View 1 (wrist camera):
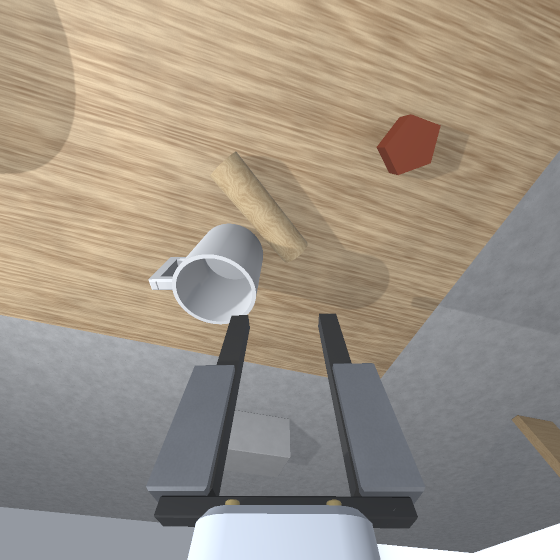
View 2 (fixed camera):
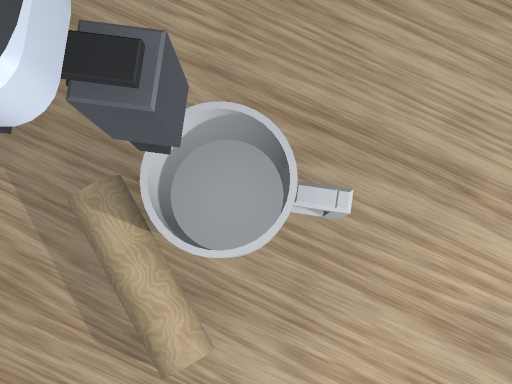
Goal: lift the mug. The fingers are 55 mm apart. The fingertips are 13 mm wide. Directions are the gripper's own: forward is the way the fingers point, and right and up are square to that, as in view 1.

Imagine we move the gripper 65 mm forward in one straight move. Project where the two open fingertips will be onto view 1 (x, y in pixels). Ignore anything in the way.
(257, 279) and (309, 277)

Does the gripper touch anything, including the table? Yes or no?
Yes
